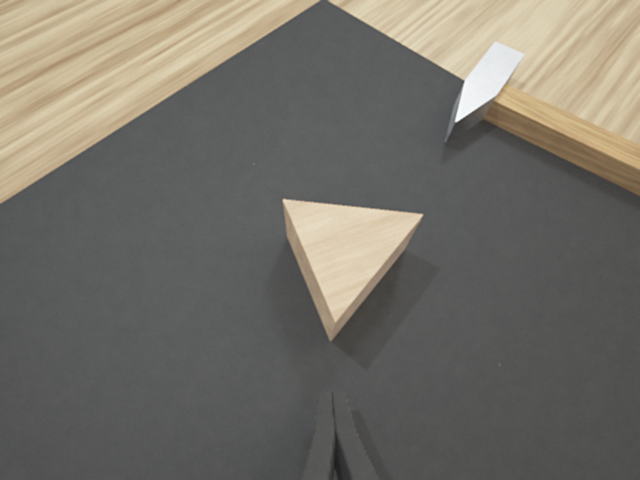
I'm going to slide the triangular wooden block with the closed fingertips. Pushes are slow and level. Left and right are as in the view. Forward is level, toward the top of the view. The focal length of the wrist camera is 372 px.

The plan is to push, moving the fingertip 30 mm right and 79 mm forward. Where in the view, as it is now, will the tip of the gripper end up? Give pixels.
(384, 251)

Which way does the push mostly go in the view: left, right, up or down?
up

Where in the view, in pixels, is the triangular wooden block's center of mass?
(343, 258)

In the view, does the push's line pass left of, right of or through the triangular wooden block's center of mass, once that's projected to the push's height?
Right of it

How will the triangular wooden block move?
It slides, and turns counterclockwise by about 10° (seen from above).

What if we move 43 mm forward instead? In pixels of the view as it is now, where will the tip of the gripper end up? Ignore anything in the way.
(330, 317)
